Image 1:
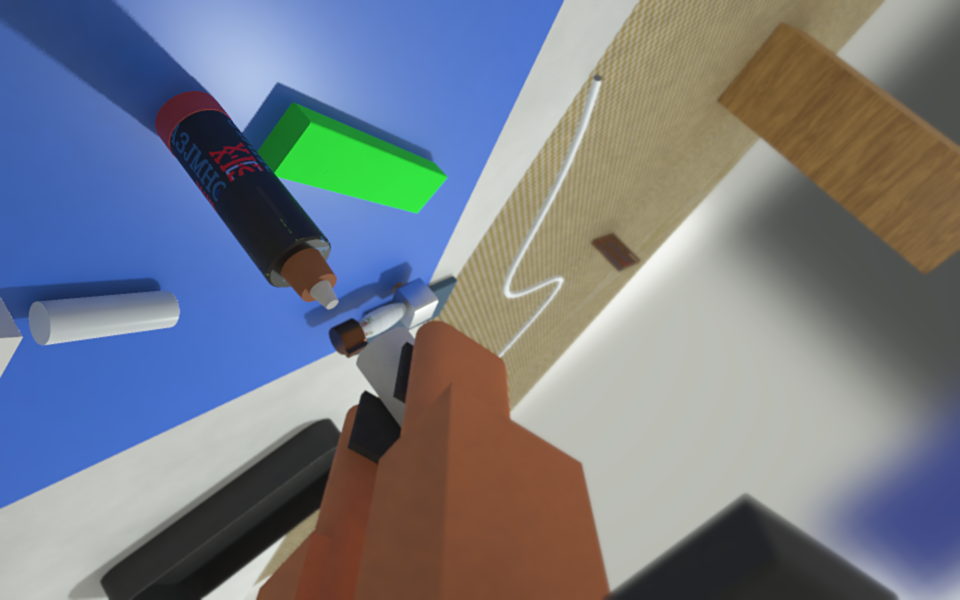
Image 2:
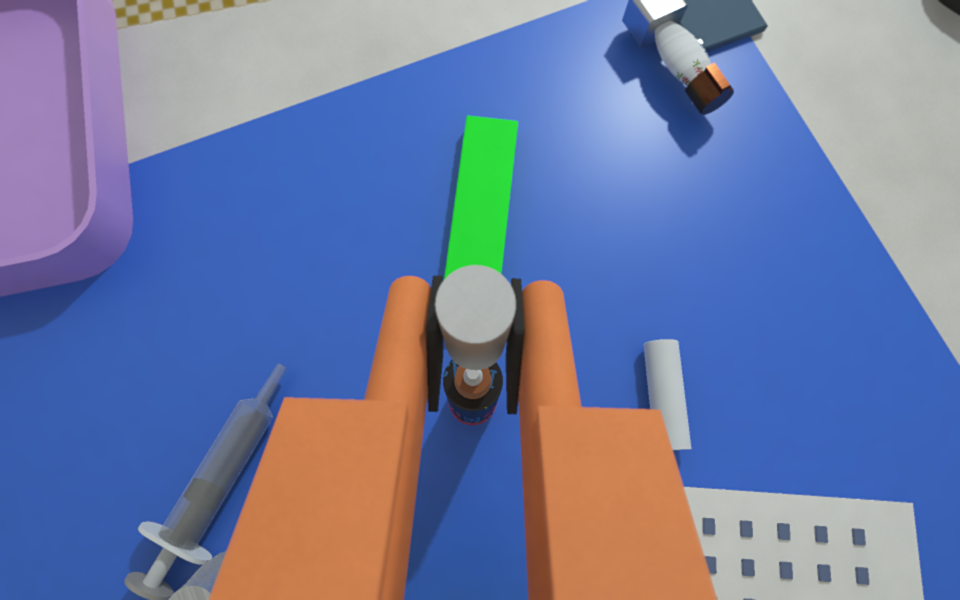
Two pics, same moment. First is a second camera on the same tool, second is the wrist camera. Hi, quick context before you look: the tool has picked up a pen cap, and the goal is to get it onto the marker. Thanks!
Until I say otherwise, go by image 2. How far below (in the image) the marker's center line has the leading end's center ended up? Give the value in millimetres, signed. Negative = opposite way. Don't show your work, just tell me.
-6

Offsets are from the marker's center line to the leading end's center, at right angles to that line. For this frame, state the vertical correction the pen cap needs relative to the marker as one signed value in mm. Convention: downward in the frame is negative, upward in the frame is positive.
-6 mm

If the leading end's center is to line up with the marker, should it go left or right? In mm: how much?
Left, 1 mm

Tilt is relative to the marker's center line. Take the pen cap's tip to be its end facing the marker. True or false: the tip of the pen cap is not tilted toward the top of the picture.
False

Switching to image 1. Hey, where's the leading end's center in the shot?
(381, 347)

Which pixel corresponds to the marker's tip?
(332, 304)

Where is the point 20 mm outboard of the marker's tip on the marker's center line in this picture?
(383, 370)

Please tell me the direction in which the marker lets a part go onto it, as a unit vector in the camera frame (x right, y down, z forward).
[-0.63, -0.72, 0.30]

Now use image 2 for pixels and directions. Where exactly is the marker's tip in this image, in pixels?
(473, 373)

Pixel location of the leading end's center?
(475, 340)

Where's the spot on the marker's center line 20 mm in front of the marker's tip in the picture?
(473, 360)

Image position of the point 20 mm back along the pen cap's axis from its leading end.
(475, 324)

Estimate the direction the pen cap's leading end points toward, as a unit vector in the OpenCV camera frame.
[-0.01, 0.23, 0.97]

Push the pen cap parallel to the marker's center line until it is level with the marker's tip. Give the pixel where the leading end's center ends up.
(475, 351)

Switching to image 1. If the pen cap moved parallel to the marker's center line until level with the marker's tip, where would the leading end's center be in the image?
(348, 304)

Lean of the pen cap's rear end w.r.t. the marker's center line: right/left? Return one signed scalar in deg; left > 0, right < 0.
1
